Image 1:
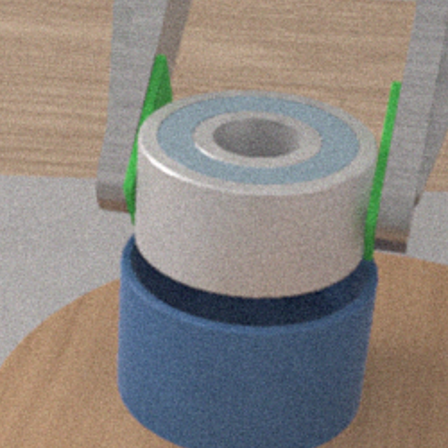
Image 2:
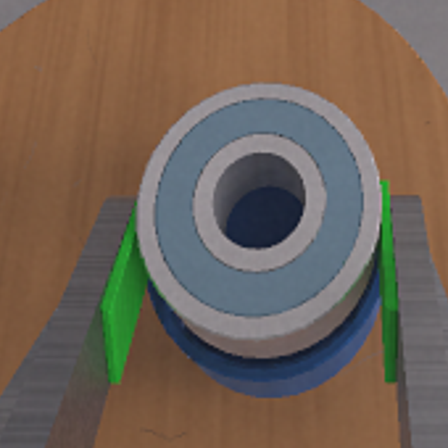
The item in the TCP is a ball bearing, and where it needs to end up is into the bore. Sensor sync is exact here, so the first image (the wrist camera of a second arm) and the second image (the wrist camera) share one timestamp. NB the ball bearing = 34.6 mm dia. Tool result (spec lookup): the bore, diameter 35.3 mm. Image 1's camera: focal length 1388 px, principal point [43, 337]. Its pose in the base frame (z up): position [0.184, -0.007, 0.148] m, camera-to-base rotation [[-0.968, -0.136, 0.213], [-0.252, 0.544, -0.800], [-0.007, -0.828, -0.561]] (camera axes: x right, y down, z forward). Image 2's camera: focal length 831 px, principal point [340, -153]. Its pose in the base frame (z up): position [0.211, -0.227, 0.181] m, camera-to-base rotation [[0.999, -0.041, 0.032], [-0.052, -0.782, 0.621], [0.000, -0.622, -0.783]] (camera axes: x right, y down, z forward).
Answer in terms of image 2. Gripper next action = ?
It's lined up and straight, so slide it straight in.
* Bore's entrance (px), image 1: [248, 261]
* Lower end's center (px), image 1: [248, 236]
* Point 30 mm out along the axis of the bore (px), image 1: [264, 80]
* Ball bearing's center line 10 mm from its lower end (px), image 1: [253, 178]
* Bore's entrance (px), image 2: [267, 236]
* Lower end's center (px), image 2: [267, 229]
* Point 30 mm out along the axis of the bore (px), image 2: [251, 178]
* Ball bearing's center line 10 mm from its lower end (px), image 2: [262, 212]
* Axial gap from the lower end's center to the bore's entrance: 4.3 mm
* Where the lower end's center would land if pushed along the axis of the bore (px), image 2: [269, 236]
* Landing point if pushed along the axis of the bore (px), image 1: [246, 260]
